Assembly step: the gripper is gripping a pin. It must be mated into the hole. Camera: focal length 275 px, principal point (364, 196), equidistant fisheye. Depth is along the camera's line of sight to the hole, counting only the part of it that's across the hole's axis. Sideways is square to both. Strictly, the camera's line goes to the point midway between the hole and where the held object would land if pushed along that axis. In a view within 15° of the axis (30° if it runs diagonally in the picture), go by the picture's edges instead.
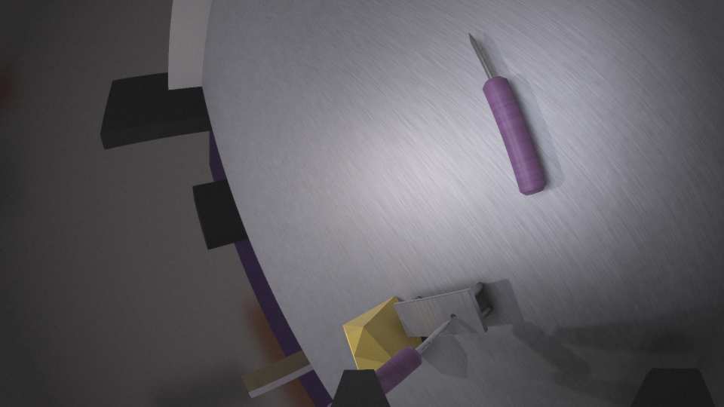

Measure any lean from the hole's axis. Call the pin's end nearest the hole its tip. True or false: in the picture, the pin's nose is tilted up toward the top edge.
True

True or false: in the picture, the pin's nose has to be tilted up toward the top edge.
False

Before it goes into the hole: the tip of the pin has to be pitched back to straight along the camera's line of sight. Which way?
Away from the lens

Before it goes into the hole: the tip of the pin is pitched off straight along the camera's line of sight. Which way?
Toward the lens

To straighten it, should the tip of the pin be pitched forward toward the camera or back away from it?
The tip should be pitched back away from the camera.
